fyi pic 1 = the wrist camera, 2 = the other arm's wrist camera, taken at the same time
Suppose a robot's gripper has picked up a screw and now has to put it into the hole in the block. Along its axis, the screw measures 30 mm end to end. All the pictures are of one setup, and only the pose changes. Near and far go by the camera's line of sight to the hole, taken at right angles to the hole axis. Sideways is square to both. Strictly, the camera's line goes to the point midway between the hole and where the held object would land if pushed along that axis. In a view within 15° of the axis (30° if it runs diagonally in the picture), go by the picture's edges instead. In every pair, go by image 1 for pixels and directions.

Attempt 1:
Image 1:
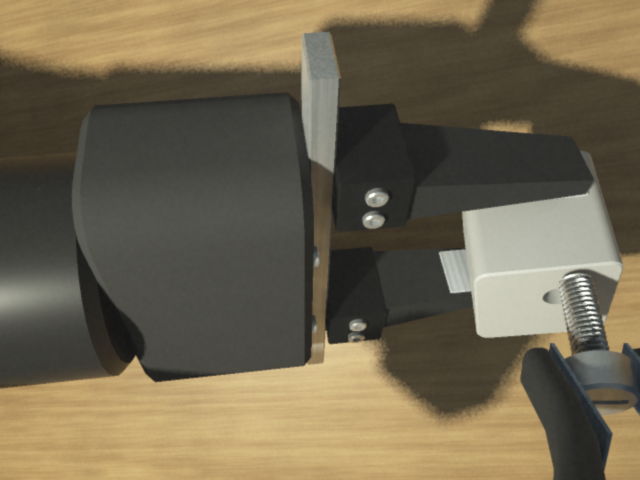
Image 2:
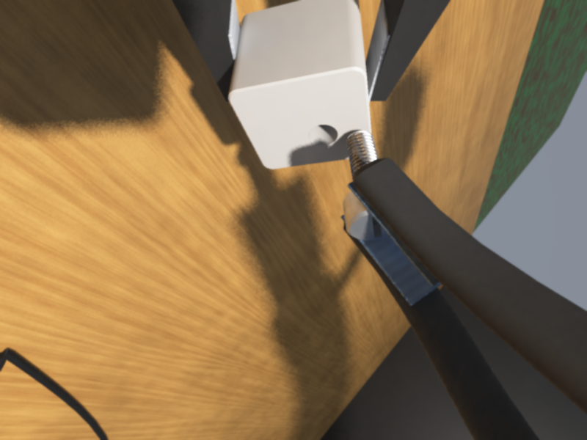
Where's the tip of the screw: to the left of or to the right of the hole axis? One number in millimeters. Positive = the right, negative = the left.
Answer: 4.0
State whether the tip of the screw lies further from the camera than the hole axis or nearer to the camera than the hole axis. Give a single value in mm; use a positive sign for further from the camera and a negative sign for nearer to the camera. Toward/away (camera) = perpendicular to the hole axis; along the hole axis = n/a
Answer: -9.9
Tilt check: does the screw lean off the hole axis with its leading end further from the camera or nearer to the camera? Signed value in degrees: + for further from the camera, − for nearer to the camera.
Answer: 5.6
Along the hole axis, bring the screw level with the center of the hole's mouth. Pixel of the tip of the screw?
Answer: [573, 274]

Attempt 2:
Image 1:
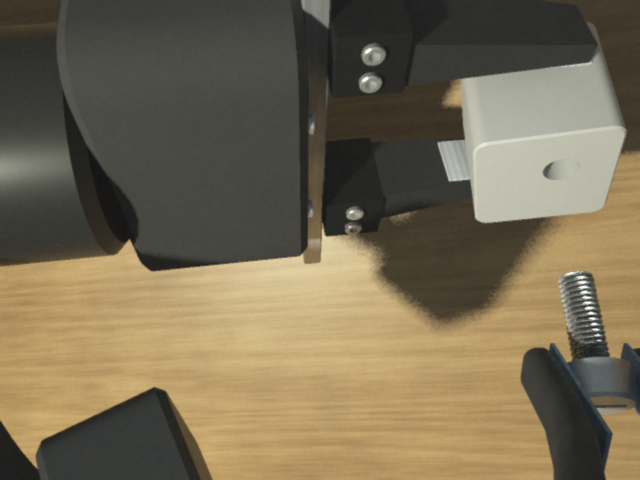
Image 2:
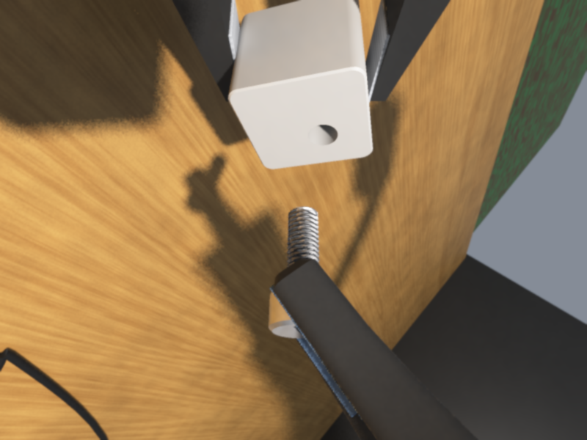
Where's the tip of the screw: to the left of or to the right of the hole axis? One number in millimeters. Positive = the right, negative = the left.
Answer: -2.2
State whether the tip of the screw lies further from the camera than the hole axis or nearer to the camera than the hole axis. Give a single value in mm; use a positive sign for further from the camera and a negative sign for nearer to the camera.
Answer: 4.9
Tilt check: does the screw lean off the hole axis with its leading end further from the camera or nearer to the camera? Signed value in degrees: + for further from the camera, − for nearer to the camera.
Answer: 1.9
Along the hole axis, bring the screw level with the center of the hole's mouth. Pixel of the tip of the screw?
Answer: [554, 182]

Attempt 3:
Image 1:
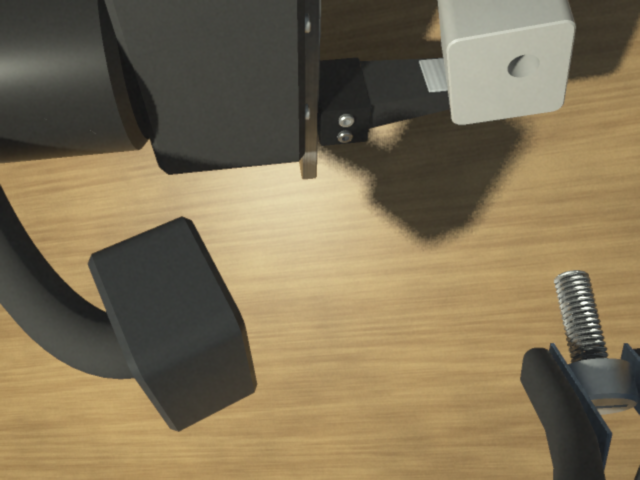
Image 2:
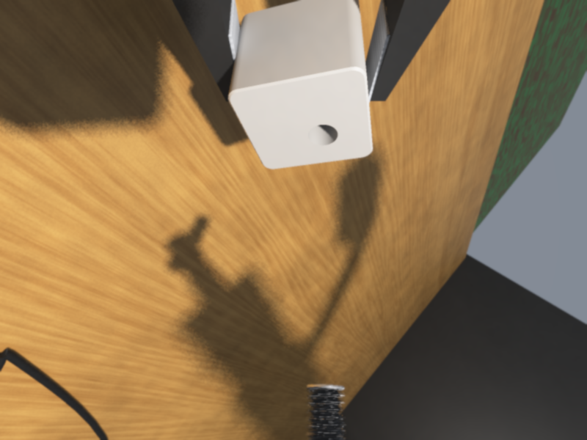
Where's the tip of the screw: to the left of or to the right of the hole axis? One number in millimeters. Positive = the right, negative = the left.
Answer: 0.0
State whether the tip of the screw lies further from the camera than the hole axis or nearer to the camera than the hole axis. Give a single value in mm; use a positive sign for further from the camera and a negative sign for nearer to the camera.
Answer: 0.0
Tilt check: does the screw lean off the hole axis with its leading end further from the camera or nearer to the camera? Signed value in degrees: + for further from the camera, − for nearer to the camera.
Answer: 0.0
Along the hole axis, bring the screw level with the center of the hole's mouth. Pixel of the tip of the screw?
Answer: [523, 66]

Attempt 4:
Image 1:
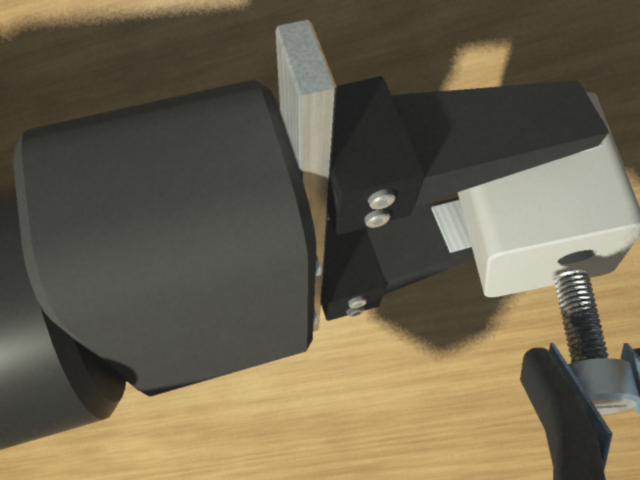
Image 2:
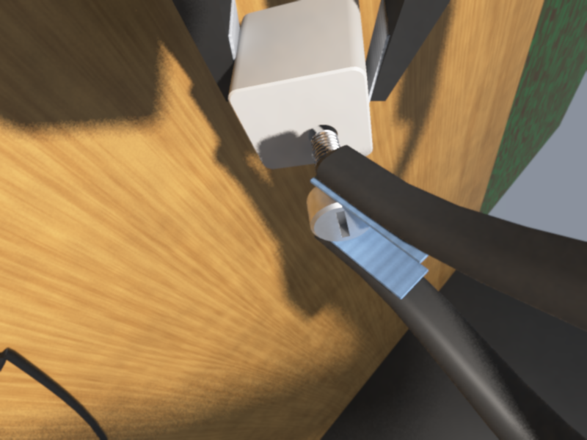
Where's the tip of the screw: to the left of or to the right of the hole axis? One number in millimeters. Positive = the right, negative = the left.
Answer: -2.5
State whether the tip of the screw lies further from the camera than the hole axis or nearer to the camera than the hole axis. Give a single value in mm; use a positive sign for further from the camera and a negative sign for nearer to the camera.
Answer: -1.6
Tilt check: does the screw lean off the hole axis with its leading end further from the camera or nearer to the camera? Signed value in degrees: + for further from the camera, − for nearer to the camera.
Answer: 10.2
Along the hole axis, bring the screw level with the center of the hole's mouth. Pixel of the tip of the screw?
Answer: [565, 258]

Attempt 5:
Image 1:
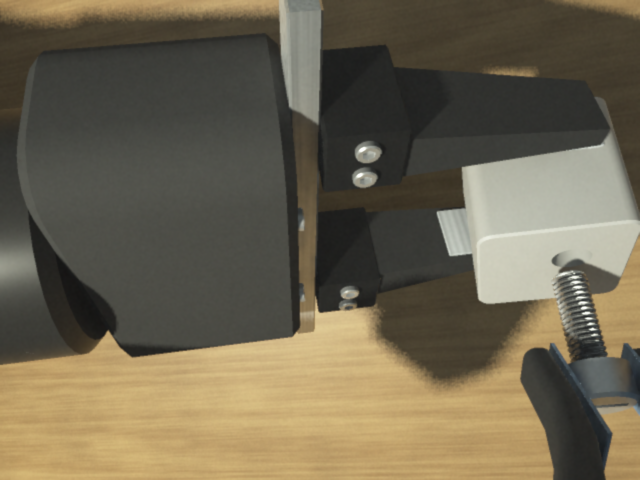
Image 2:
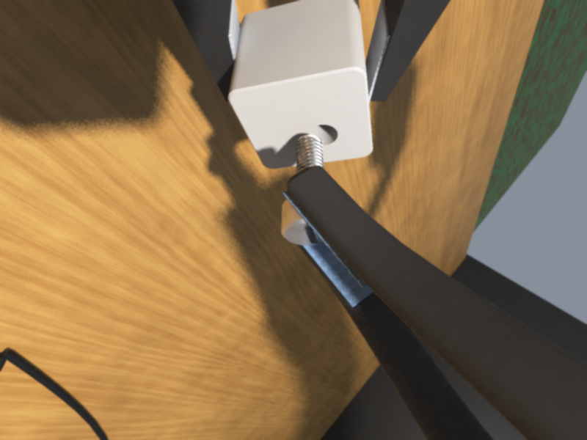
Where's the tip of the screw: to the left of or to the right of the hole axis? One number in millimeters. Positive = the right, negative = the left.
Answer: -1.6
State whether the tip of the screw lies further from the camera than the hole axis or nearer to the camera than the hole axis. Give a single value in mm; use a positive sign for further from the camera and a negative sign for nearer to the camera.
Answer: 3.6
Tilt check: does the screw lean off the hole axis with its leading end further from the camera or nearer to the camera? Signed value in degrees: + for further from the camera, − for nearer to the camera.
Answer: 0.8
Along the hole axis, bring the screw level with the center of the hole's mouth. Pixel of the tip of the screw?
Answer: [565, 266]

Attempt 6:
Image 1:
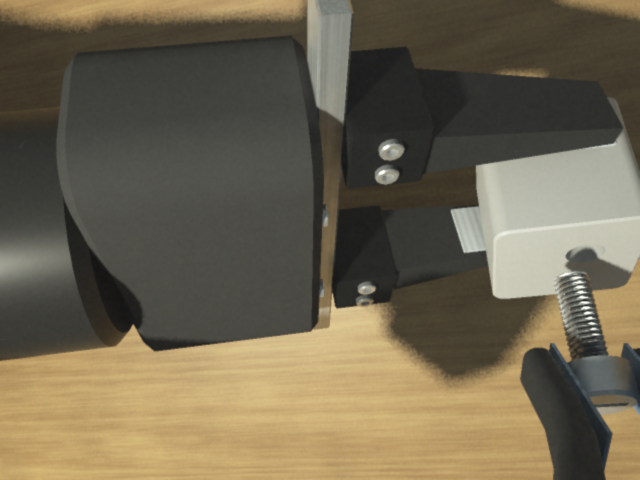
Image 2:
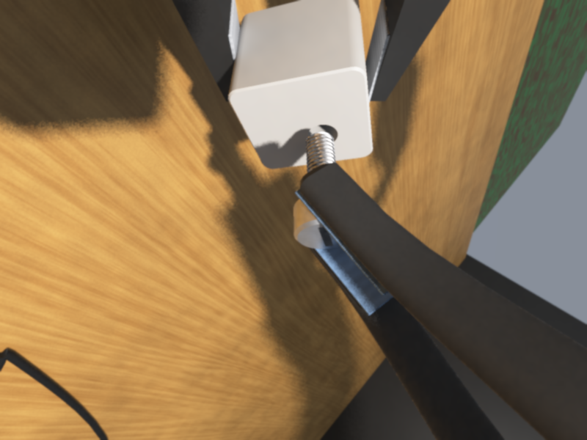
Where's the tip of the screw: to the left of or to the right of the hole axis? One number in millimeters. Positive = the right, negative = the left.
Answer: -4.4
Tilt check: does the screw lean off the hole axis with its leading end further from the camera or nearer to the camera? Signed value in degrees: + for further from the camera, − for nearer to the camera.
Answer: 2.6
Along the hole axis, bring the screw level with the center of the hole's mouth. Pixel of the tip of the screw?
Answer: [565, 255]
